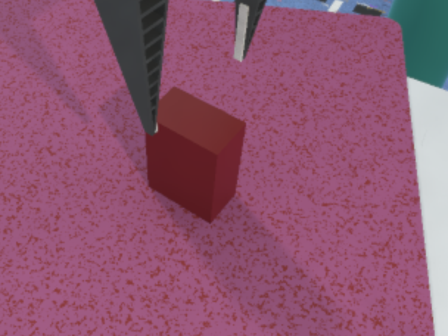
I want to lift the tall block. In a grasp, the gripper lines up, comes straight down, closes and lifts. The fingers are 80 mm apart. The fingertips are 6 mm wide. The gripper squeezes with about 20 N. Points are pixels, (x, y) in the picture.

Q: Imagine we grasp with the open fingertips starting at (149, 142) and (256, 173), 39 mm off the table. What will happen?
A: It's held firmly, and lifts cleanly.
